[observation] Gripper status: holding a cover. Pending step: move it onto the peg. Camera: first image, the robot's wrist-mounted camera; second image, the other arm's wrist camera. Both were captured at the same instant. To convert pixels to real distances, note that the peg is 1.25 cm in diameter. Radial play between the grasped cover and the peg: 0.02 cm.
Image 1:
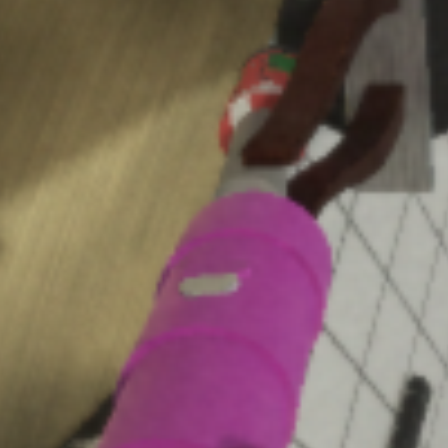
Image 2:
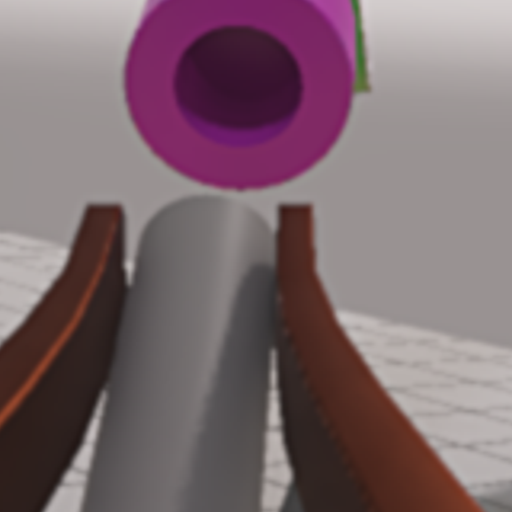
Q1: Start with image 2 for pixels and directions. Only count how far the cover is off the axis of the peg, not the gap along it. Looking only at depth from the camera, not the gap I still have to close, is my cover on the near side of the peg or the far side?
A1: It's on the near side.

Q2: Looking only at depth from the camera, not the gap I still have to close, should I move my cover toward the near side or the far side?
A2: Toward the far side.

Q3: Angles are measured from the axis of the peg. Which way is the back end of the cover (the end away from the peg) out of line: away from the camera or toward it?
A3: Away from the camera

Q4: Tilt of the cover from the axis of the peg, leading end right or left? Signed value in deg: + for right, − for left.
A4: -1

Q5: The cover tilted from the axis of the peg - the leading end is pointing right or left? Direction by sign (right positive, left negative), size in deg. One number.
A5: -1

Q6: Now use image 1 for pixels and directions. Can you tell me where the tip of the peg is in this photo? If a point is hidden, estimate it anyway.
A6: (246, 212)

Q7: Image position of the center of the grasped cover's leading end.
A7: (254, 264)

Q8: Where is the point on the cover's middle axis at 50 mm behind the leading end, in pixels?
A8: (198, 431)

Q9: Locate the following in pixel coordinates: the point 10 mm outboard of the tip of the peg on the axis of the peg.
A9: (242, 232)

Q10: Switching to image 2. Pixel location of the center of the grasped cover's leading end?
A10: (238, 87)

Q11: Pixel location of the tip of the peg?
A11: (209, 252)

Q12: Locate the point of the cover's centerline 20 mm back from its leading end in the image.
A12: (250, 21)

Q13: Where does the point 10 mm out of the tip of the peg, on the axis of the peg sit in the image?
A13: (217, 197)

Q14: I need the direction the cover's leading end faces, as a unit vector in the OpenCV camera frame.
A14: [-0.04, 0.43, -0.90]

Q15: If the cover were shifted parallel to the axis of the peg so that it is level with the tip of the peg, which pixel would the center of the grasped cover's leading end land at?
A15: (218, 221)

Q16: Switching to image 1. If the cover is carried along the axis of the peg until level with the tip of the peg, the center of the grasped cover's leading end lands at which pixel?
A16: (264, 206)
